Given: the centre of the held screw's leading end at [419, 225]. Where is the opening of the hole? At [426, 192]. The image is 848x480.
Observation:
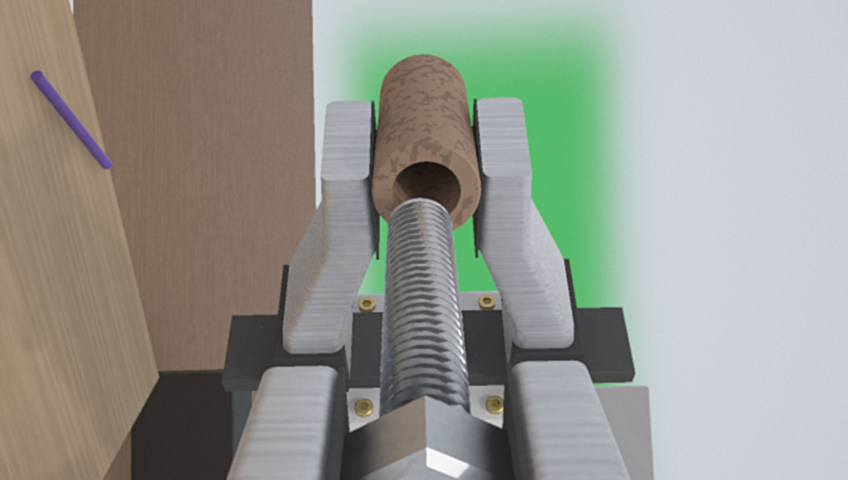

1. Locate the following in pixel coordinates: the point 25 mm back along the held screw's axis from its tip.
[421, 300]

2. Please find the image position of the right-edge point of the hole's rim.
[460, 191]

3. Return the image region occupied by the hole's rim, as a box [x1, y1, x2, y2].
[392, 161, 460, 221]

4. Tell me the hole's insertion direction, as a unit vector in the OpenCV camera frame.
[-0.01, -0.53, 0.85]

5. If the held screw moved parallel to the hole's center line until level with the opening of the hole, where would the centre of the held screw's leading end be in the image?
[419, 209]

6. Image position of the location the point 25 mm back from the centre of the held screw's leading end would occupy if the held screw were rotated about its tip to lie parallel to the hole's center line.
[421, 307]

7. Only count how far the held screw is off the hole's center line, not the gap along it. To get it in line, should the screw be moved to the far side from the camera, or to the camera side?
To the camera side, 3.8 mm.

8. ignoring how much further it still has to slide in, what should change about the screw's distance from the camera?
make it closer

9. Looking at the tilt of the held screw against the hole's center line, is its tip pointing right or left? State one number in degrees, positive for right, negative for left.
0

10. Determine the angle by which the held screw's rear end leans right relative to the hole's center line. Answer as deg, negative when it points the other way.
0

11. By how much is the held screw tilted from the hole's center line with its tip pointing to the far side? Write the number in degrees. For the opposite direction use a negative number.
+3

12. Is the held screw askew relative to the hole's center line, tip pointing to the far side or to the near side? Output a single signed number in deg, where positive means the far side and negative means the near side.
+3

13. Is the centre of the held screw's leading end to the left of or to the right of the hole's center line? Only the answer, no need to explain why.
left
